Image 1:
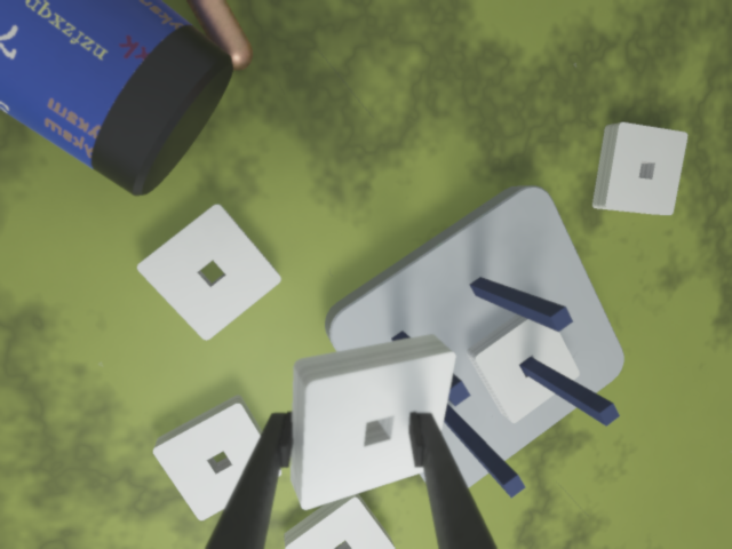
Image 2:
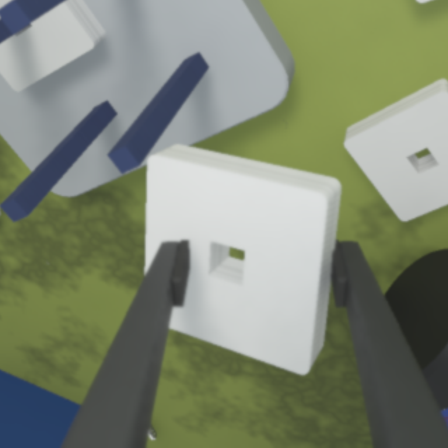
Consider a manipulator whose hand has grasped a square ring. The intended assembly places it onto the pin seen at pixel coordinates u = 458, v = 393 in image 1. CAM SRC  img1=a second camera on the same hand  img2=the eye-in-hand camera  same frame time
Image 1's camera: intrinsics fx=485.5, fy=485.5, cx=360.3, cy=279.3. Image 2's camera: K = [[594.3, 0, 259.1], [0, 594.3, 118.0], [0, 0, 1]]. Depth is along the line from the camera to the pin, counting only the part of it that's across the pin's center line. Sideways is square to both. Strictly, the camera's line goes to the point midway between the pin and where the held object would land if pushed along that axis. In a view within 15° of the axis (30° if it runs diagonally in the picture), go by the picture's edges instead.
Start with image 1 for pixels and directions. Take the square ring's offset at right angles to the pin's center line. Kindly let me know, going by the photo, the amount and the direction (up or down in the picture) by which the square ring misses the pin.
Up, 6.7 mm

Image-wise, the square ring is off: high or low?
High

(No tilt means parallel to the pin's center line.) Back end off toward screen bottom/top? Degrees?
Toward screen bottom, 15°

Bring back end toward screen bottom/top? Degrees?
Toward screen top, 15°

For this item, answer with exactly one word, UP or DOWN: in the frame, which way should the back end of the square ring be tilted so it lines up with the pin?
UP

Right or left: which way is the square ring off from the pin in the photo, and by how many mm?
Left, 36.7 mm

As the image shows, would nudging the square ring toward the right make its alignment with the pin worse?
No

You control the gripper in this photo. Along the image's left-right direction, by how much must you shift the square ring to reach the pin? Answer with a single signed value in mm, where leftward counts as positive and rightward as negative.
-36.7 mm

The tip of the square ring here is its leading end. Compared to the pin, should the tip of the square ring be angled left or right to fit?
Right.

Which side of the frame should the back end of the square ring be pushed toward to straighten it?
Left

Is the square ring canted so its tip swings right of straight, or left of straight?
Left

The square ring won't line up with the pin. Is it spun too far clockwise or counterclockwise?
It's spun 31° too far clockwise.

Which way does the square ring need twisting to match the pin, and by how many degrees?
Counterclockwise, 31°

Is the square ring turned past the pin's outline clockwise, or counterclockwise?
clockwise
